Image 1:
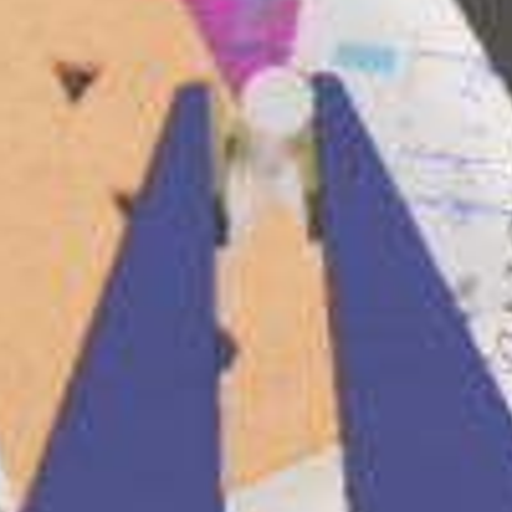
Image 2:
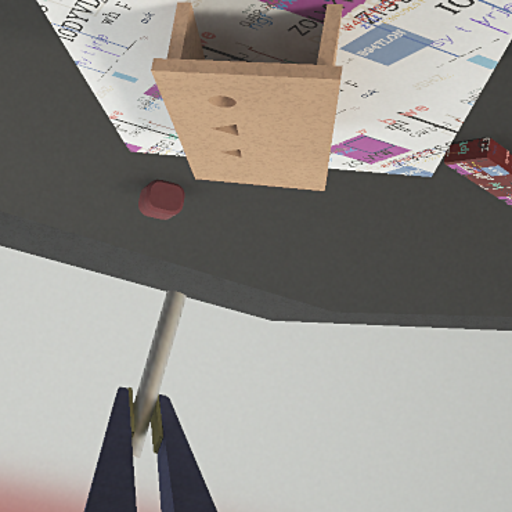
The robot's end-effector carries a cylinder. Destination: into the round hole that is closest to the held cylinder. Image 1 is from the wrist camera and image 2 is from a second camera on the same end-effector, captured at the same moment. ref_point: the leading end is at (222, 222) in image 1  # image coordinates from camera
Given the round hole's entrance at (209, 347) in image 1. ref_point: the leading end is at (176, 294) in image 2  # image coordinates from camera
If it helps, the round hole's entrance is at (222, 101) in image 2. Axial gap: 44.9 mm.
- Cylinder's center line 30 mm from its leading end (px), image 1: (267, 124)
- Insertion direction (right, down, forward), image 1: [0.02, 0.37, 0.93]
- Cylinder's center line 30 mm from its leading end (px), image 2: (137, 428)
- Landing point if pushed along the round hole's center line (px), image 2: (213, 93)
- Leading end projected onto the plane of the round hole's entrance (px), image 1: (241, 375)
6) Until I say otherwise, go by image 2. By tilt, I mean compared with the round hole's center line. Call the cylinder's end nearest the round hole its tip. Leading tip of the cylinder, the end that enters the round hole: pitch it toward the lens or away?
Toward the lens
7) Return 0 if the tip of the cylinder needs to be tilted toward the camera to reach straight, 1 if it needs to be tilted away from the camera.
0
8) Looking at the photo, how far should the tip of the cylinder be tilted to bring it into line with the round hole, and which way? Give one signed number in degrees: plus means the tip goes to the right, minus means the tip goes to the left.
-6°
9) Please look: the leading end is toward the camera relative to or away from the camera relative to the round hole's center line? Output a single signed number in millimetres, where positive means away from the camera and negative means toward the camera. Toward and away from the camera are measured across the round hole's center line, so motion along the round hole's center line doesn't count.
-3.6
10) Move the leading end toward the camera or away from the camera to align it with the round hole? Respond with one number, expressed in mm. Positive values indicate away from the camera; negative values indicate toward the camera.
3.6
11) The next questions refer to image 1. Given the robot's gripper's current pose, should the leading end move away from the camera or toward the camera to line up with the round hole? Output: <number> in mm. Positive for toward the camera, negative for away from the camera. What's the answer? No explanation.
-3.3
